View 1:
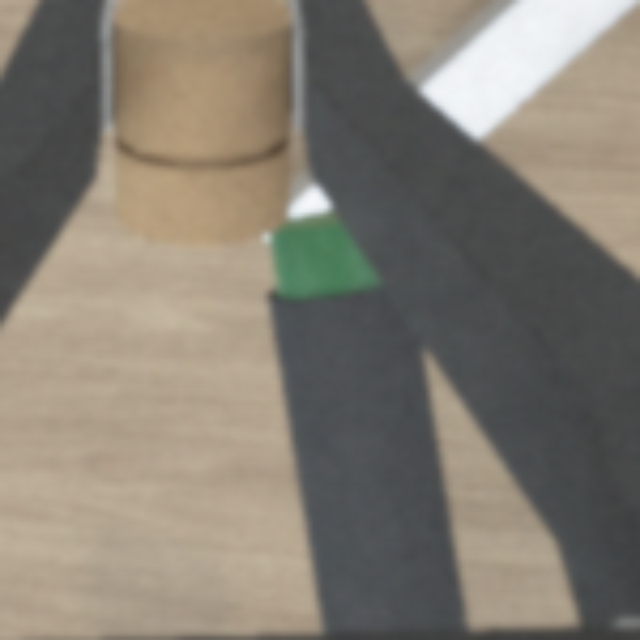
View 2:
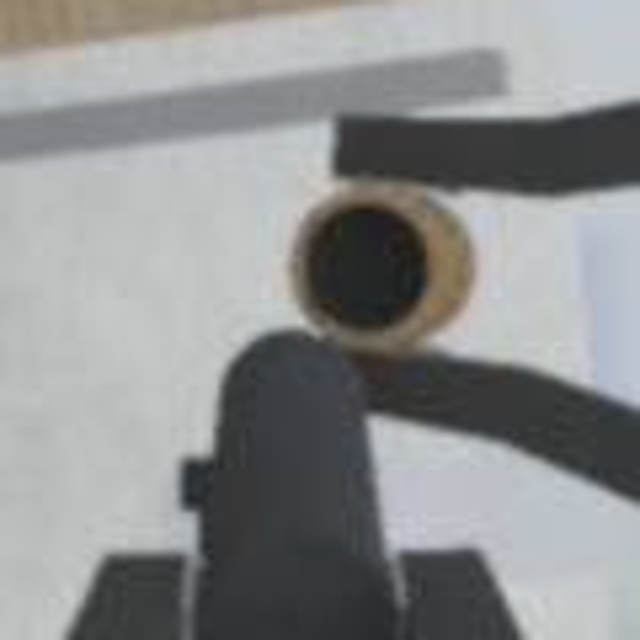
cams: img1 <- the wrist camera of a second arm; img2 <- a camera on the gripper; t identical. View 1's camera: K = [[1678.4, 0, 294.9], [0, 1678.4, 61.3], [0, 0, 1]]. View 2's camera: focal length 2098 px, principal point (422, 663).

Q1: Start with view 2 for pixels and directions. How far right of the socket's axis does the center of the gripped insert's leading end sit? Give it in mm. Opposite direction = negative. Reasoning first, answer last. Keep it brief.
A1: Tip at (291, 384), socket at (366, 268)
Gap along the axis ≈ 3.1 mm
Pushed straight in, it lands at (297, 382)
Its miss has a component of 69.6 px left
Scale that way ≈ 8.18 px/mm
Offset = 69.6 / 8.18 = 8.5 mm
So: -8.5

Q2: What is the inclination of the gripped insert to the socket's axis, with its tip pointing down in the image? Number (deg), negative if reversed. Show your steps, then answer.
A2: Tip at (291, 384)
50 mm back along its center line: (293, 514)
If it were straight, that would be at (162, 415)
The difference has a component of 98.6 px down in the image
At about 10.4 px/mm, that's 98.6 / 10.4 = 9.5 mm
Its rear end leans asin(9.5 / 50) = 11° that way, so its tip points up in the image
So: -11

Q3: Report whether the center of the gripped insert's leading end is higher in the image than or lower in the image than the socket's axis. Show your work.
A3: Tip at (291, 384), socket at (366, 268)
Gap along the axis ≈ 3.1 mm
Pushed straight in, it lands at (297, 382)
Its miss has a component of 114.8 px down in the image
Scale that way ≈ 8.5 px/mm
Offset = 114.8 / 8.5 = 13.5 mm
So: lower

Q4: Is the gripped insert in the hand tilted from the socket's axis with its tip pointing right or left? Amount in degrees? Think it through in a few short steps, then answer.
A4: Tip at (291, 384)
50 mm back along its center line: (293, 514)
If it were straight, that would be at (162, 415)
The difference has a component of 121.8 px right
At about 10.05 px/mm, that's 121.8 / 10.05 = 12.1 mm
Its rear end leans asin(12.1 / 50) = 14° that way, so its tip points left
So: 14° left

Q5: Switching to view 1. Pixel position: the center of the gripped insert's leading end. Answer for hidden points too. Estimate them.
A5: (327, 216)

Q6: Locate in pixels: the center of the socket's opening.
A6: (202, 214)

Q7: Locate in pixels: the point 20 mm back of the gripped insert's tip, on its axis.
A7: (355, 387)

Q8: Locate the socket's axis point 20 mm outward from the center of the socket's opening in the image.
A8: (202, 379)

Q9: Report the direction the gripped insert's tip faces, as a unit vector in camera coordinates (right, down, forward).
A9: [-0.16, -0.99, -0.03]

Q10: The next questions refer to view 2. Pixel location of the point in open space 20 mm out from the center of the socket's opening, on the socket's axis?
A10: (327, 269)

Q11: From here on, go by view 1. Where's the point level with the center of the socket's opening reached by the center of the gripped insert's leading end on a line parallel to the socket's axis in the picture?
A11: (328, 191)

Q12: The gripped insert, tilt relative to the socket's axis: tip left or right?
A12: left
